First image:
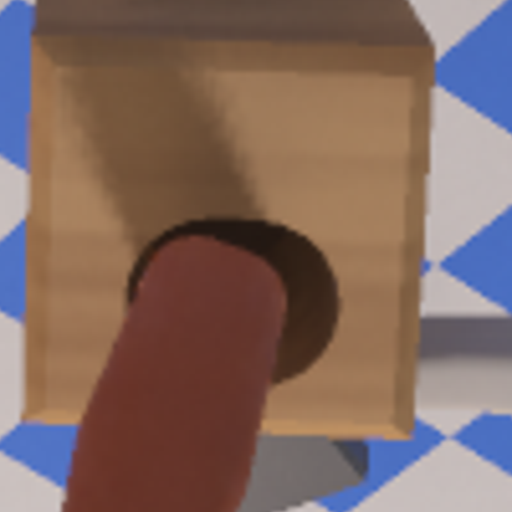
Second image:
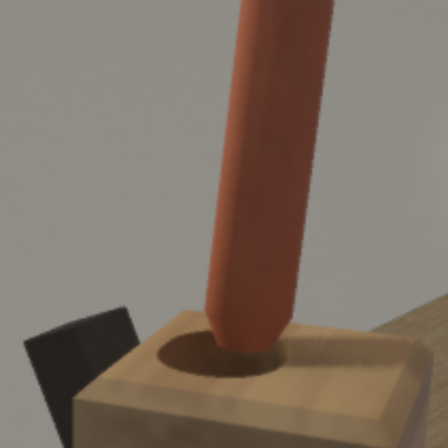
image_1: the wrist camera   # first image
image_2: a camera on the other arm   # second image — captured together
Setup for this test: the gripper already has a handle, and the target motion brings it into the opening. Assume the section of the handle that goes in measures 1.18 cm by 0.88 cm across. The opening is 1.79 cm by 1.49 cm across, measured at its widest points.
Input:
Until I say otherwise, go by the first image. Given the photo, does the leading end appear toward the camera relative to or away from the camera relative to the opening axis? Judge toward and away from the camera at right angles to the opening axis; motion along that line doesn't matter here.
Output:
Toward
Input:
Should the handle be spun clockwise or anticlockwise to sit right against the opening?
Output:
anticlockwise
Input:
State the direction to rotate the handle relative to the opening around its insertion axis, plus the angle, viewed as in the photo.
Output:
counterclockwise, 16°
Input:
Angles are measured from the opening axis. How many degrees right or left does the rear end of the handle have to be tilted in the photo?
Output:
7° right.
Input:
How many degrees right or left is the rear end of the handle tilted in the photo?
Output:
7° left.
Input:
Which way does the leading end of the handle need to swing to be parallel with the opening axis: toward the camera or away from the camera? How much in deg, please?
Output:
Toward, 4°
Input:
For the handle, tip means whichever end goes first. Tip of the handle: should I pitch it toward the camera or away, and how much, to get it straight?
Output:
Toward, 4°
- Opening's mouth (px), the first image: (231, 303)
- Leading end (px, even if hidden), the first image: (218, 281)
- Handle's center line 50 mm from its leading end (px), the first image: (152, 487)
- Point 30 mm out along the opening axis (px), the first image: (255, 438)
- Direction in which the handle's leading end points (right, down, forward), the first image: [0.24, -0.16, 0.96]
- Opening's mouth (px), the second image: (224, 352)
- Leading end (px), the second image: (244, 346)
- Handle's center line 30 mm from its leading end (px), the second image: (277, 88)
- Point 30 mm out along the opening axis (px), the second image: (234, 93)
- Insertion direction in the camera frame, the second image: [-0.02, 0.97, 0.26]
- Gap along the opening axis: 0.7 mm
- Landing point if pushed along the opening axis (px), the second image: (244, 351)
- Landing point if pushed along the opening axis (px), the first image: (218, 279)
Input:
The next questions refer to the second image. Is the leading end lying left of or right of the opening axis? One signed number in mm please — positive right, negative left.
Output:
2.3
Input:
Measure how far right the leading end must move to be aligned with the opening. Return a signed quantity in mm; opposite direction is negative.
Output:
-2.3
